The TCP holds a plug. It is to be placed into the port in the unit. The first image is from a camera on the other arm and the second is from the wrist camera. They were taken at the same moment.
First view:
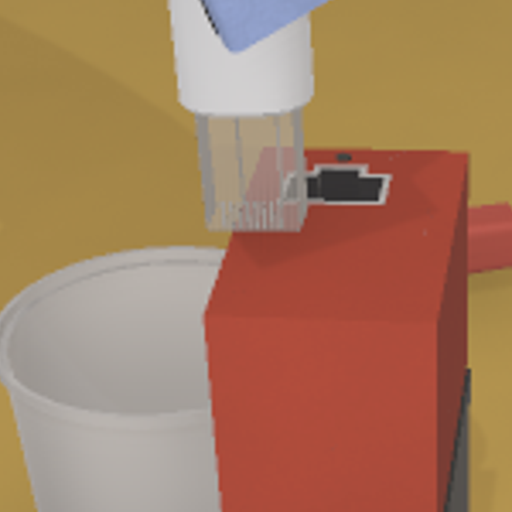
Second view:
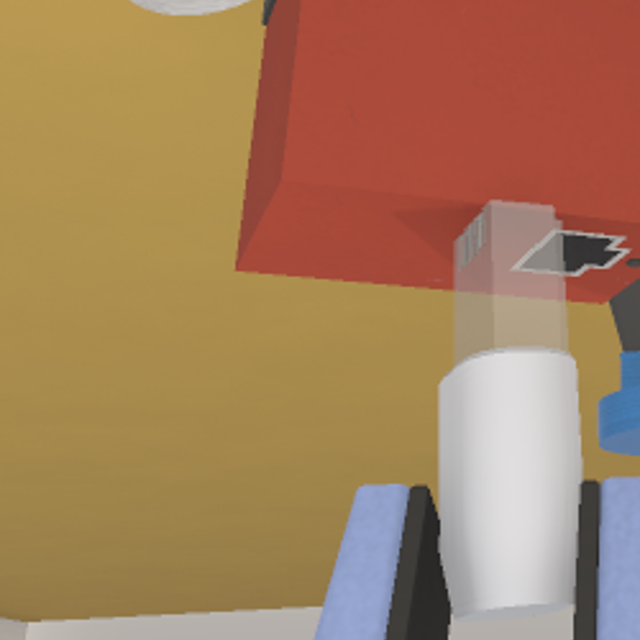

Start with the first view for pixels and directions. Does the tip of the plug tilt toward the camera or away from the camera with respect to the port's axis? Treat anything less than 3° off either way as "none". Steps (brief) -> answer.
If it were straight, the plug would be seen about 64° from end-on
It's seen about 66° from end-on
Its rear end leans 66 - 64 = 2° away from the camera, so its tip points toward the camera
Answer: none

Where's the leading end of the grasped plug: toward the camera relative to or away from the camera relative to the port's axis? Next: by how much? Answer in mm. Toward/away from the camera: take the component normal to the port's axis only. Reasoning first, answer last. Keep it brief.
The first view: tip at [257, 220], port at [334, 188]
The second view: tip at [502, 222], port at [566, 253]
Let g be the gap along the axis, d the offset away from the first view's camera, and s the offset to the right in the first view
s ≈ -9.8 mm
In the first view it looks -3.4 mm out along the axis: 0.9 g + 0.43 d + 0.01 s = -3.4
In the second view it looks -6.5 mm across the axis (right is positive): 0.98 d - 0.22 s = -6.5
Solving: g = 0.6 mm, d = -8.8 mm
Answer: Toward, 8.8 mm
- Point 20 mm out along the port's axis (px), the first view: [328, 29]
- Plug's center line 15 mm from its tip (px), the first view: [247, 99]
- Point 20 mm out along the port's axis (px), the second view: [569, 438]
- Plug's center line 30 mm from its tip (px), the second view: [511, 535]
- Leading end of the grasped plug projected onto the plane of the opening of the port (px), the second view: [502, 217]
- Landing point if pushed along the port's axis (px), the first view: [258, 225]

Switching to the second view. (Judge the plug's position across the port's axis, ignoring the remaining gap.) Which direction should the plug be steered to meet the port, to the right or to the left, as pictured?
It should be steered to the right.

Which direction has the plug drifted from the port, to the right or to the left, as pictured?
It has drifted to the left.
